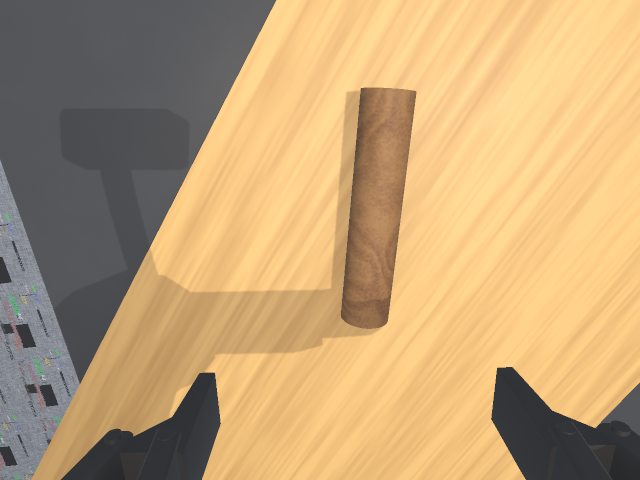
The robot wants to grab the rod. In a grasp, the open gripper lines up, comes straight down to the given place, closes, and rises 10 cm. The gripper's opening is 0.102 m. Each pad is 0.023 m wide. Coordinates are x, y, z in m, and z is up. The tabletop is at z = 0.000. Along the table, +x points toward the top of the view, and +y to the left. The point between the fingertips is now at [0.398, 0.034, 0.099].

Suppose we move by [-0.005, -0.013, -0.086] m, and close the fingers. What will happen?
It's held firmly, and lifts cleanly.

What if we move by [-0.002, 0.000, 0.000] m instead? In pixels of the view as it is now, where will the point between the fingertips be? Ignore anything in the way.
[355, 400]

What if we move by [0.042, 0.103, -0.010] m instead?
[73, 278]

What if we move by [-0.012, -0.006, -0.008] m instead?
[368, 410]

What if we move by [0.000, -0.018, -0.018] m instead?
[394, 367]

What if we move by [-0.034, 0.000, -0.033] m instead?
[348, 411]

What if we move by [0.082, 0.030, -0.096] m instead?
[290, 149]

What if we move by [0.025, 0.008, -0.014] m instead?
[334, 317]

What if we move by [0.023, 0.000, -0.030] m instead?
[351, 304]
